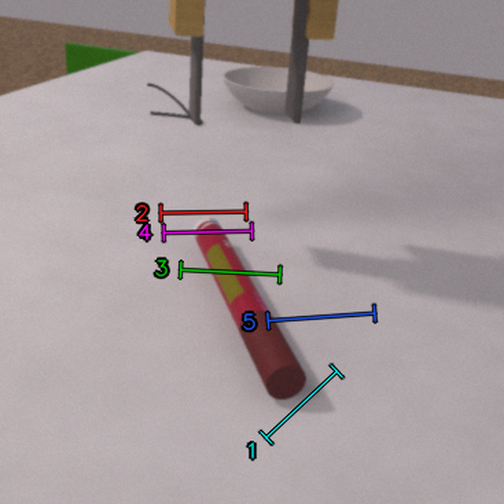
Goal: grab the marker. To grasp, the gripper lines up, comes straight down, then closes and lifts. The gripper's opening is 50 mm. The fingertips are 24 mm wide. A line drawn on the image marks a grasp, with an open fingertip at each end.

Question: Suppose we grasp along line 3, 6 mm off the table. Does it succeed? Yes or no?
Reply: Yes
